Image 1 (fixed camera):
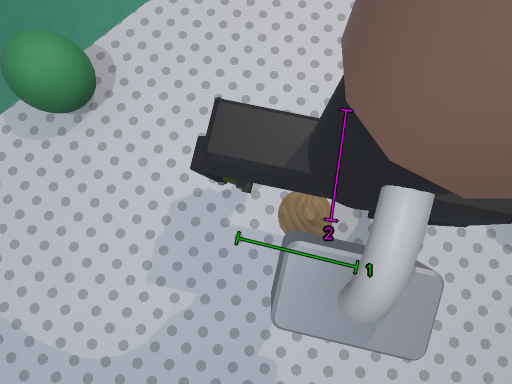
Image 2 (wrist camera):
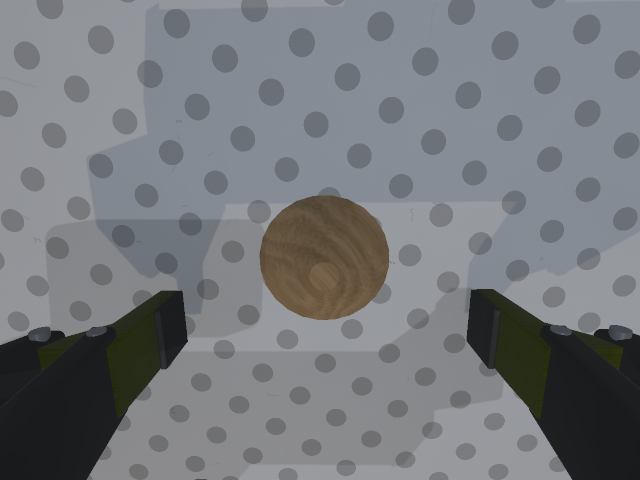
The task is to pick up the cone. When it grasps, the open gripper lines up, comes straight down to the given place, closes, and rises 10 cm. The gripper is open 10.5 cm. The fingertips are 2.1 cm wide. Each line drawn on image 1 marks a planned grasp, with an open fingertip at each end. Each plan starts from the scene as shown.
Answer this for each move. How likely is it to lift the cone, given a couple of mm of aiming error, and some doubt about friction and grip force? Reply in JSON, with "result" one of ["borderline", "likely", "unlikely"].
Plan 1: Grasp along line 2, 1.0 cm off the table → {"result": "unlikely"}
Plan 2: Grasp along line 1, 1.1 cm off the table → {"result": "unlikely"}
